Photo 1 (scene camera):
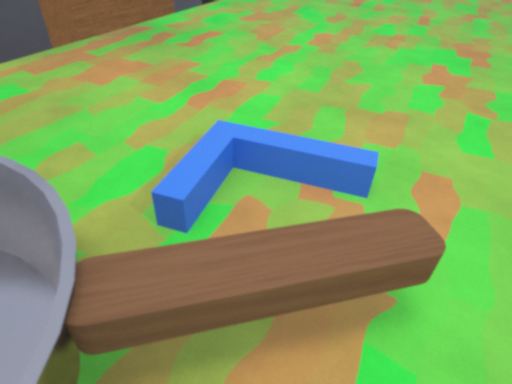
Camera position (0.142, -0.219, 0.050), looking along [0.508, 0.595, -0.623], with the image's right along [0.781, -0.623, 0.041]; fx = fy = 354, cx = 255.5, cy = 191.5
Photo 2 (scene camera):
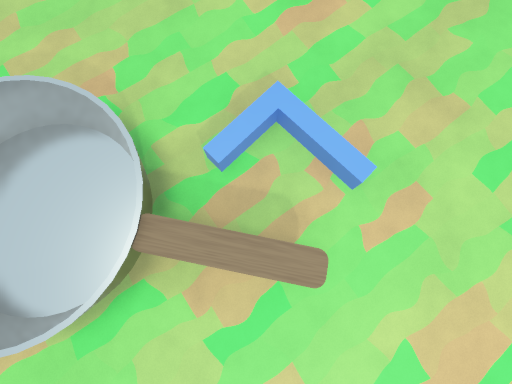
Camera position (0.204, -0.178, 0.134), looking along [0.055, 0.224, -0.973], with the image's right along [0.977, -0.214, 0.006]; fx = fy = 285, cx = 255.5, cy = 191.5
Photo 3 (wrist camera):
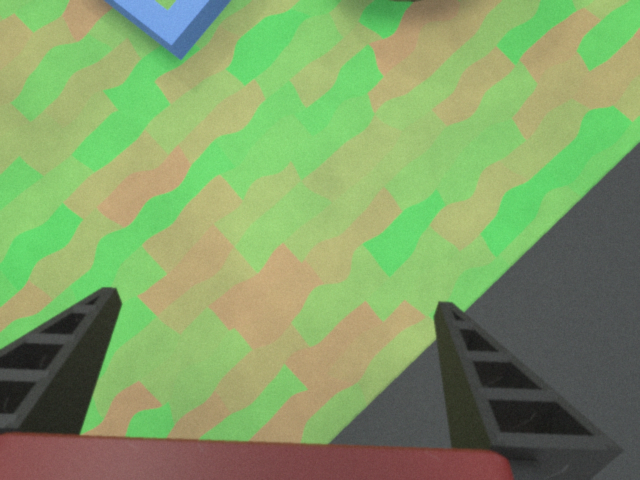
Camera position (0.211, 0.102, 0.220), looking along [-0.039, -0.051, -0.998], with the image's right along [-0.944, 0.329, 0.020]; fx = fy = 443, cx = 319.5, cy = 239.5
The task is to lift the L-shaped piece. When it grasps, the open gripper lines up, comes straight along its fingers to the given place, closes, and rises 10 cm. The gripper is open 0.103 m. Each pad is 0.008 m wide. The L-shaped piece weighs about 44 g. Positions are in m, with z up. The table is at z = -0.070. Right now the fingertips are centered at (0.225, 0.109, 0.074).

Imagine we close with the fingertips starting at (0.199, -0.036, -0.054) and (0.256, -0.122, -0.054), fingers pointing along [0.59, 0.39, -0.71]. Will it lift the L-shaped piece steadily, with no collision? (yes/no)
yes

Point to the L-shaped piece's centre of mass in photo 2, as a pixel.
(287, 134)
